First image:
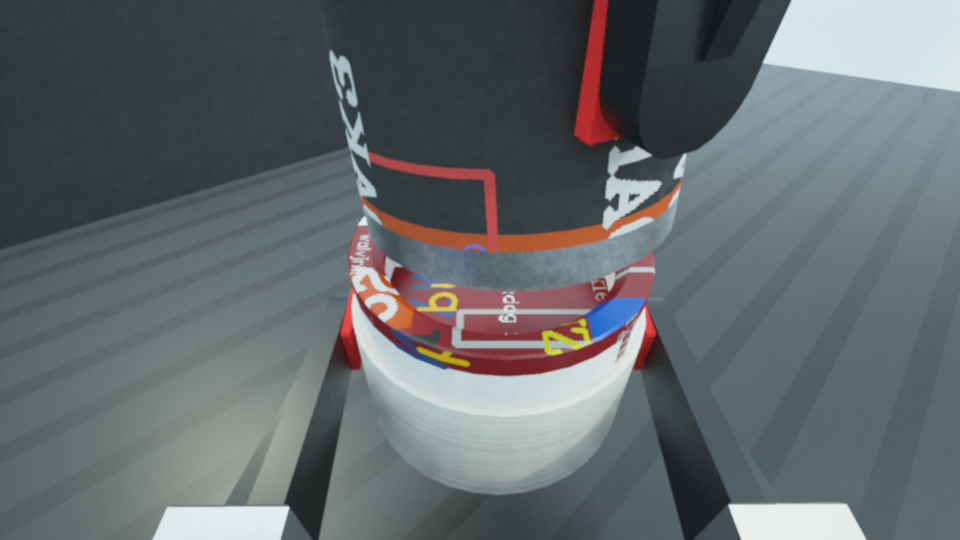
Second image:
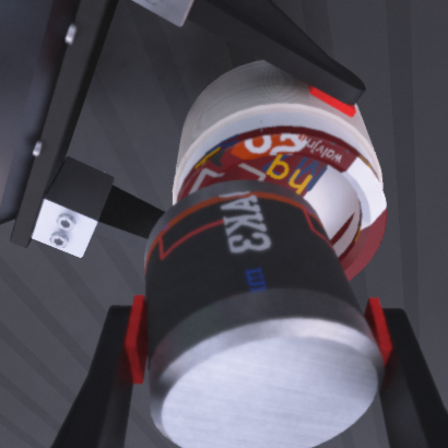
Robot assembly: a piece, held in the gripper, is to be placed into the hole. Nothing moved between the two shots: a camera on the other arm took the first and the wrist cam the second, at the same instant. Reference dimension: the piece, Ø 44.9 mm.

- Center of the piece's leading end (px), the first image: (516, 214)
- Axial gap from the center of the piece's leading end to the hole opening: 15 mm
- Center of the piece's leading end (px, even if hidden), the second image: (235, 252)

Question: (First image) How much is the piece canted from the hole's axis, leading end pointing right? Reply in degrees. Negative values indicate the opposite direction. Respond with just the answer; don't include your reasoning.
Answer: +4.8
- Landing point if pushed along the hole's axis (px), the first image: (511, 284)

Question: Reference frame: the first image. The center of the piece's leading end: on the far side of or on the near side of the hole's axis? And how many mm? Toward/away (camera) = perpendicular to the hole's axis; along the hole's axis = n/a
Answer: Near side, 13 mm
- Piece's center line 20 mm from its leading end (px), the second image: (248, 310)
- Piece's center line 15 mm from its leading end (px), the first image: (514, 115)
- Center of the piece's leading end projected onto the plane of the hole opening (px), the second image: (235, 217)

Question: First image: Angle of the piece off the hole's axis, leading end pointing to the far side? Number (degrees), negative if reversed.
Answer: -7.4

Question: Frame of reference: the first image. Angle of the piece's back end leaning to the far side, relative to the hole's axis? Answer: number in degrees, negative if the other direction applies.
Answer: +7.4
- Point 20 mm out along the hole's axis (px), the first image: (505, 143)
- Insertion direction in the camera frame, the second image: [0.01, -0.70, 0.71]
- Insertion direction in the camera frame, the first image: [-0.01, 0.75, 0.66]
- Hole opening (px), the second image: (279, 232)
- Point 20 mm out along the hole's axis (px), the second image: (283, 282)
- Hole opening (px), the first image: (500, 239)
